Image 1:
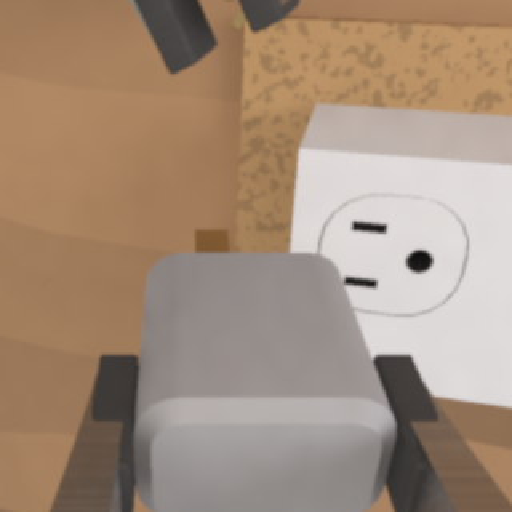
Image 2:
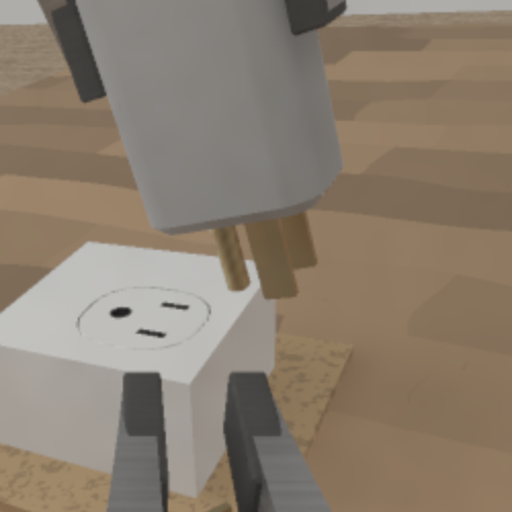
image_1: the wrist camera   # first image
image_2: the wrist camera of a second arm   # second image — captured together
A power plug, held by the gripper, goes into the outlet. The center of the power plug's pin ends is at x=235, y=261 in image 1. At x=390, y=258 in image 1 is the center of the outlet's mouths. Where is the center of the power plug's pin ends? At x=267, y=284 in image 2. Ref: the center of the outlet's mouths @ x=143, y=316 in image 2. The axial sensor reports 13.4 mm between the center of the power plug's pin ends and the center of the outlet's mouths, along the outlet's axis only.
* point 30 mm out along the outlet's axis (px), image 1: x=385, y=336
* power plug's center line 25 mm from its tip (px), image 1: x=244, y=329
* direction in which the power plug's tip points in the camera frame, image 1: [0.00, -0.59, 0.81]
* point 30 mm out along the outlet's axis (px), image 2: x=129, y=188
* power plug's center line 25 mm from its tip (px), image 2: x=234, y=160
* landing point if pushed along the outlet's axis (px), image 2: x=266, y=342
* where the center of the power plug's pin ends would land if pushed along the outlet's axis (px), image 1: x=248, y=232
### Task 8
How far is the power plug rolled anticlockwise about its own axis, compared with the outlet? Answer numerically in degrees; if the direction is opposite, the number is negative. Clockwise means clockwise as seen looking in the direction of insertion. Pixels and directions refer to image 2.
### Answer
0
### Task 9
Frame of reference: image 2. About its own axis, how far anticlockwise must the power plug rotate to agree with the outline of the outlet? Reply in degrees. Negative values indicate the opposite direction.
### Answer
0
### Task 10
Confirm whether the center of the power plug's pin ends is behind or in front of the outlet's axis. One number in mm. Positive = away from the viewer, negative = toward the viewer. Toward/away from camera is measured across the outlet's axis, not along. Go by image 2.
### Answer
-14.3
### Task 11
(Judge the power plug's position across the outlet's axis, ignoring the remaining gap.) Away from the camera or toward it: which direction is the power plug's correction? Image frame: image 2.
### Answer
Away from the camera.
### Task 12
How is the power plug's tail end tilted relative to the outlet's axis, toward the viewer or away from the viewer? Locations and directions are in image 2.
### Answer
away
